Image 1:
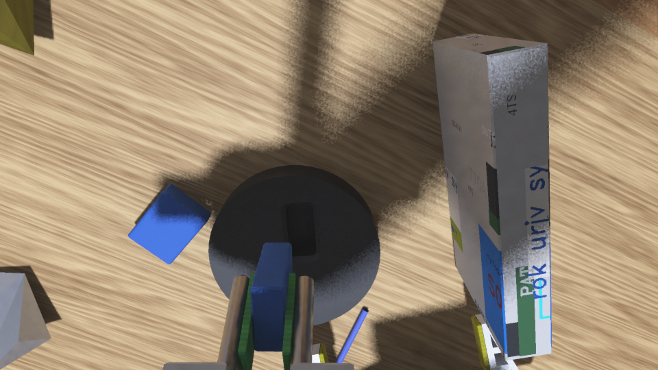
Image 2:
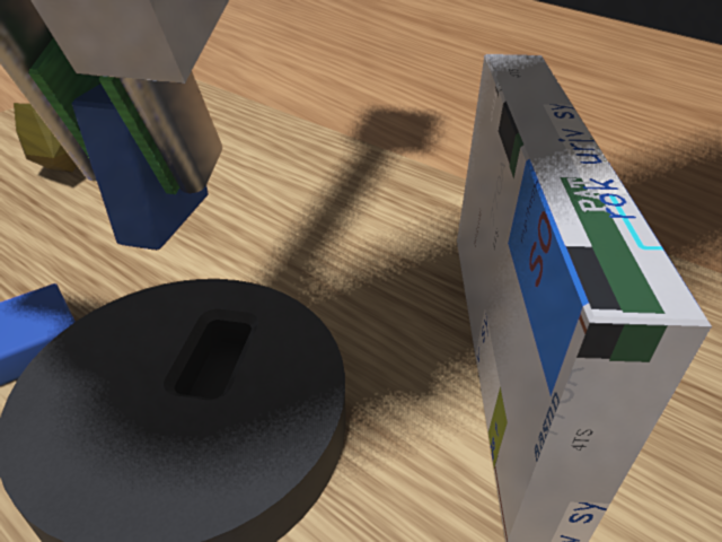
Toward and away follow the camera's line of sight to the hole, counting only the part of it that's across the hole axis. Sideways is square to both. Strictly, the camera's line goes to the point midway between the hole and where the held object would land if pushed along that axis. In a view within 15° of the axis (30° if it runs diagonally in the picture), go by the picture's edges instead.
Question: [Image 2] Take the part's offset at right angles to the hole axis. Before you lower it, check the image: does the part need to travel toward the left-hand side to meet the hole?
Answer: No

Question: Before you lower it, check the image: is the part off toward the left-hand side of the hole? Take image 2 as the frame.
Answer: Yes

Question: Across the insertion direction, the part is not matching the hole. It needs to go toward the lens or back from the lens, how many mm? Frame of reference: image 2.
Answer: Toward the lens, 6.2 mm.

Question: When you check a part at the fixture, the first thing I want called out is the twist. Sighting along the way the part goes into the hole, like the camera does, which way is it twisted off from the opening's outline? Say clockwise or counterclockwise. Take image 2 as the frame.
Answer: clockwise
